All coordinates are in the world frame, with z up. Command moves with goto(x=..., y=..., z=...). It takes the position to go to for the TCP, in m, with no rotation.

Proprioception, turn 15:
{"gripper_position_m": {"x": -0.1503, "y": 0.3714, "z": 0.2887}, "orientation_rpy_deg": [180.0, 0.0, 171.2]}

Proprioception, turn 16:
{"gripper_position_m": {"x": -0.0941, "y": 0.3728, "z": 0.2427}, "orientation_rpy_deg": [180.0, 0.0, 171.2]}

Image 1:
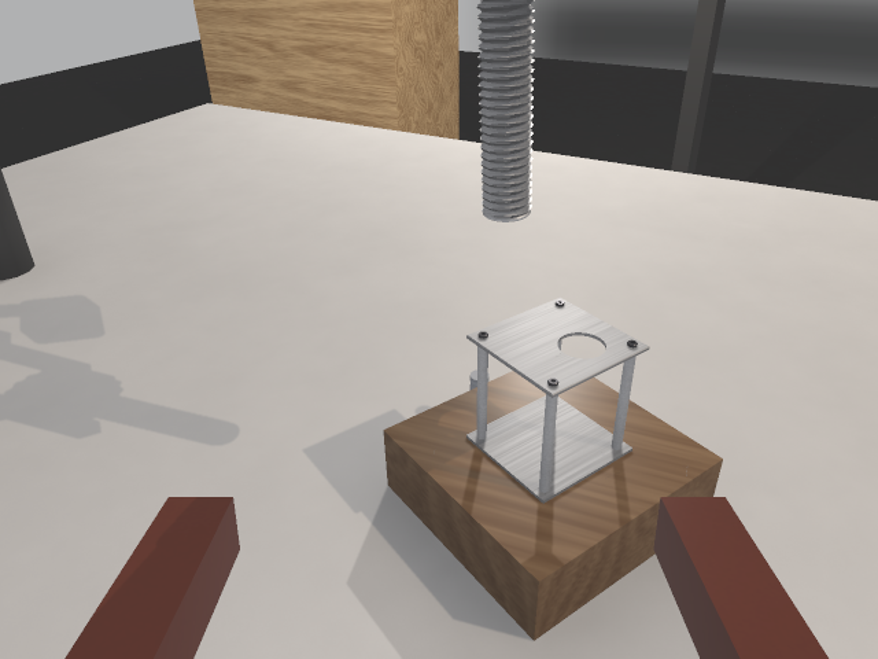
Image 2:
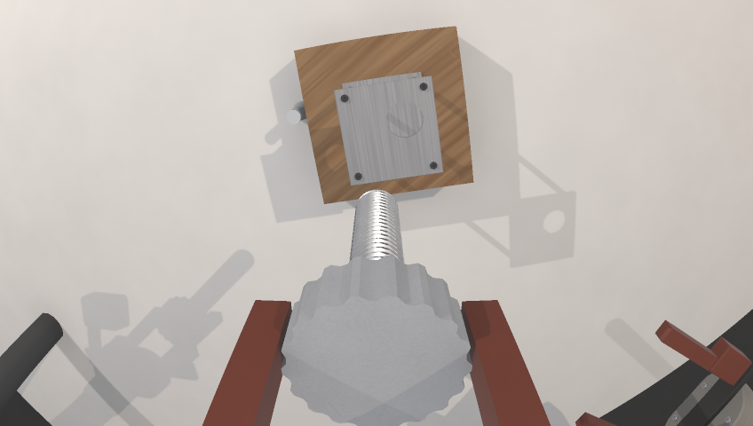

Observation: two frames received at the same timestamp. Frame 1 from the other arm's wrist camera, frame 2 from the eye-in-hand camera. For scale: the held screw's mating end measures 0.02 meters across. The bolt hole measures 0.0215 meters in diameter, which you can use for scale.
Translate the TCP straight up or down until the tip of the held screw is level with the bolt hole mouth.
goto(x=-0.0941, y=0.3728, z=0.1798)
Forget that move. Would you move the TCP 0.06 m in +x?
goto(x=-0.0341, y=0.3728, z=0.2427)
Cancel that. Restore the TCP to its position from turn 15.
goto(x=-0.1503, y=0.3714, z=0.2887)
